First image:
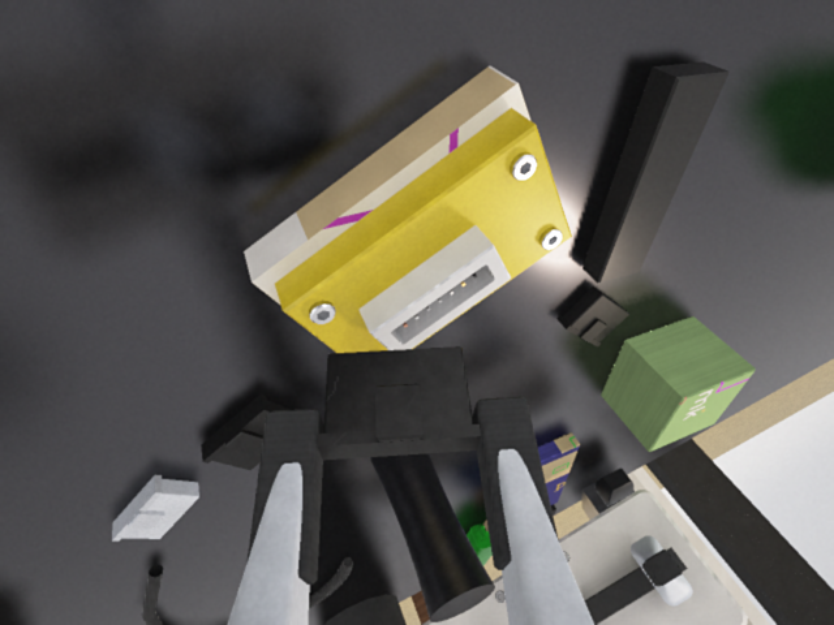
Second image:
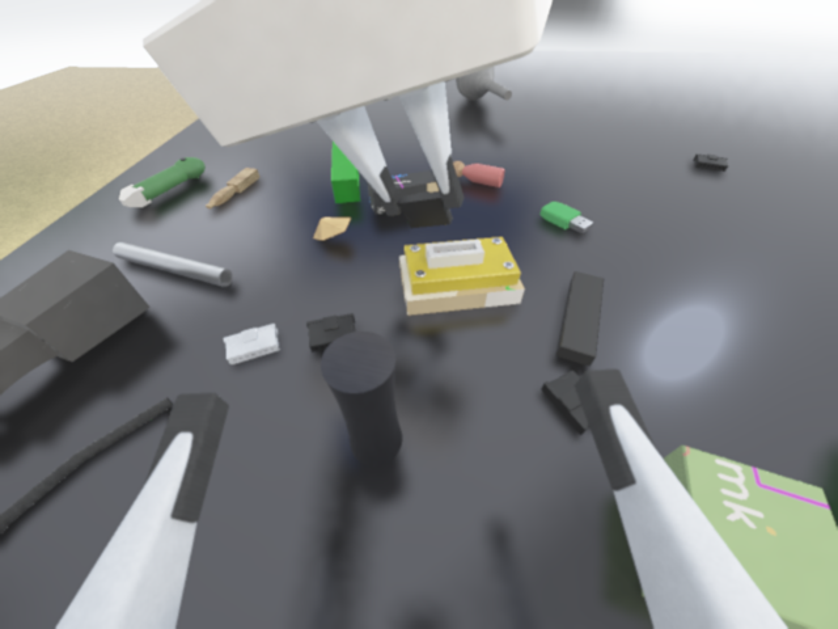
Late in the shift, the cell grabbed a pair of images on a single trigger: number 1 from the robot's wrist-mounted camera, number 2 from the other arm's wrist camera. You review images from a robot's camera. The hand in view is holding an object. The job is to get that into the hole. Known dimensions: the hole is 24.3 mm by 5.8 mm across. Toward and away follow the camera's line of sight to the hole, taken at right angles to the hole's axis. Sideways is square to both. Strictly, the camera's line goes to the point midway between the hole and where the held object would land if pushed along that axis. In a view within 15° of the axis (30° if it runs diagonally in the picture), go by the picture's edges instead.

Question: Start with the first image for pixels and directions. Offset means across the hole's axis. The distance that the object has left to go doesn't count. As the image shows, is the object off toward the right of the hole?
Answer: No
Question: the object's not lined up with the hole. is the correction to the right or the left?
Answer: to the right
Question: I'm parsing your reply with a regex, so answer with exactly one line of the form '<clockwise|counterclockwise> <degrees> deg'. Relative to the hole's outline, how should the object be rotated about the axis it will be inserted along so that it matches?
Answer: counterclockwise 27 deg
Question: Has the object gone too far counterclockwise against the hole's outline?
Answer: No
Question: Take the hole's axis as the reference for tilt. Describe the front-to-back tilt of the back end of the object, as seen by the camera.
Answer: Leaning away from the camera
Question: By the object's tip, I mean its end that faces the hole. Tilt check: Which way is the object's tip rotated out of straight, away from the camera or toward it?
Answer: The tip is rotated 2° toward the camera.
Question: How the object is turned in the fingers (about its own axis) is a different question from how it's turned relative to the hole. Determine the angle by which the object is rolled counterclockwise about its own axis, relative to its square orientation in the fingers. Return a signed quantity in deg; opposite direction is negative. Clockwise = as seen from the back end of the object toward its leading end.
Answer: 0
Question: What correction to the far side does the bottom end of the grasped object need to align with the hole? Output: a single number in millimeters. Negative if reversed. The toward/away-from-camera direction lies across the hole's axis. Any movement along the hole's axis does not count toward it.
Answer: 7.1
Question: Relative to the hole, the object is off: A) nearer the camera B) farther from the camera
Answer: A
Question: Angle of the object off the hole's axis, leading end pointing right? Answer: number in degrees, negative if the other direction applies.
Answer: 20
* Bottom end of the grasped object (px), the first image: (395, 357)
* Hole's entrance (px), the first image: (443, 305)
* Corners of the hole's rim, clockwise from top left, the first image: (389, 332), (486, 263), (496, 279), (402, 345)
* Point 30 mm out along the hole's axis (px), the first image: (518, 419)
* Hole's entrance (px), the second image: (454, 247)
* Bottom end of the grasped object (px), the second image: (431, 223)
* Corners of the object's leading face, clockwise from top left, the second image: (413, 222), (453, 218), (450, 225), (410, 228)
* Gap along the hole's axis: 11.0 mm
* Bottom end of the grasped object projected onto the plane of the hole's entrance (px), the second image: (430, 240)
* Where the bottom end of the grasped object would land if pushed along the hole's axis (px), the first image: (376, 317)
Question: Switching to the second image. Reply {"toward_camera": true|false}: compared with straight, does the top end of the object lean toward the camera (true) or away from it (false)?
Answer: {"toward_camera": true}
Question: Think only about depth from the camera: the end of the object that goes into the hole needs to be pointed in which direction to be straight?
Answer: Toward the camera
